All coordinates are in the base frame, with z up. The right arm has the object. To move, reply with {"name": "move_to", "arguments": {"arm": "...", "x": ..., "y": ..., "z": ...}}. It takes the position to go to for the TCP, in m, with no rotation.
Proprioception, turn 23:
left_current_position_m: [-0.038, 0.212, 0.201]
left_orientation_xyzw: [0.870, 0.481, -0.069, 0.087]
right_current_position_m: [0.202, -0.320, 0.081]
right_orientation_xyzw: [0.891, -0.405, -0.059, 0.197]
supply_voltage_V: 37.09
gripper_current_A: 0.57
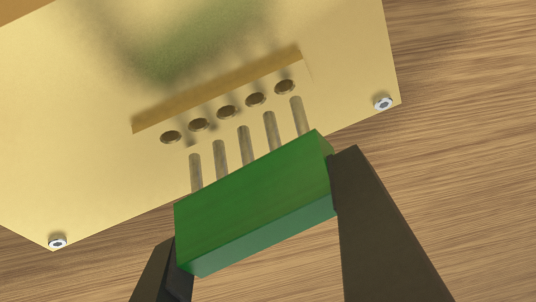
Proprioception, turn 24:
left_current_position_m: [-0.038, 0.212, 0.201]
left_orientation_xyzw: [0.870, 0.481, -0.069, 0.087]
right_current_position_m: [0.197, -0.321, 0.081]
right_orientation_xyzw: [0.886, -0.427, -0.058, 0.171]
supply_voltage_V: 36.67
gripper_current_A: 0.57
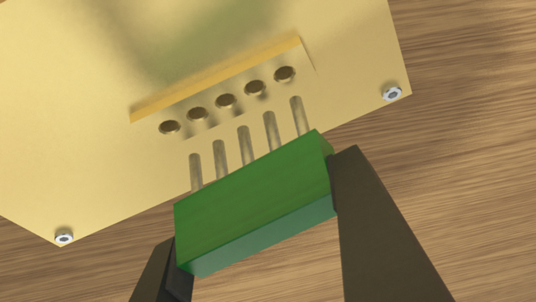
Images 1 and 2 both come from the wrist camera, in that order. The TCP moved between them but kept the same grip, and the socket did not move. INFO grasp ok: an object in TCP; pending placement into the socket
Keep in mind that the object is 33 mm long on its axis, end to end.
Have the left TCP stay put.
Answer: {"name": "move_to", "arguments": {"arm": "left", "x": -0.038, "y": 0.212, "z": 0.201}}
